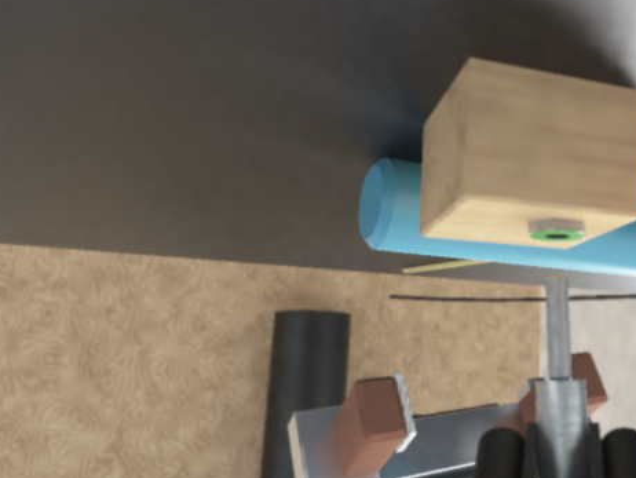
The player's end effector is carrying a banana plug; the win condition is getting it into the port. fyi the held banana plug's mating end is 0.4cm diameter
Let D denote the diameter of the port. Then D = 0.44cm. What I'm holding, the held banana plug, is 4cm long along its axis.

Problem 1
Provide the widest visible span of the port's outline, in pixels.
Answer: 26 px
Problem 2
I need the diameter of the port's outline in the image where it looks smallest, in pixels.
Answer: 5 px
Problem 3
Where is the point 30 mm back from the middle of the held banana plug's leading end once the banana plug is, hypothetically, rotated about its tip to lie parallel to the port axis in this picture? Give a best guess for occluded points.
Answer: (555, 454)
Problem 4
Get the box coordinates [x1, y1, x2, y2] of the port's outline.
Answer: [544, 233, 570, 238]
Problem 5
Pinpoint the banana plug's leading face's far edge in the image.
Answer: (556, 277)
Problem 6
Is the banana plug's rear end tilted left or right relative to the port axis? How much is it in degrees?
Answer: Right, 2°
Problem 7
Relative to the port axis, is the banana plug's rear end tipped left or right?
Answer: Right
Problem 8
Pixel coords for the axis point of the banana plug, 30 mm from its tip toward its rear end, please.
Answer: (563, 454)
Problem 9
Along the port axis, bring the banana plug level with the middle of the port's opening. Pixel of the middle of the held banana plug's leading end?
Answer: (556, 244)
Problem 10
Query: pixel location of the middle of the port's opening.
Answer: (557, 236)
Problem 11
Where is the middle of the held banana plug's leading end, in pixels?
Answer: (556, 276)
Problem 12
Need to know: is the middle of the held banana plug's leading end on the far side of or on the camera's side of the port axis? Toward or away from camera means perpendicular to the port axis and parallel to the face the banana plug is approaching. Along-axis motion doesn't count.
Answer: Far side
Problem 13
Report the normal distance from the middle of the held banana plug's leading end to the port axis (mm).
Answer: 7.0 mm
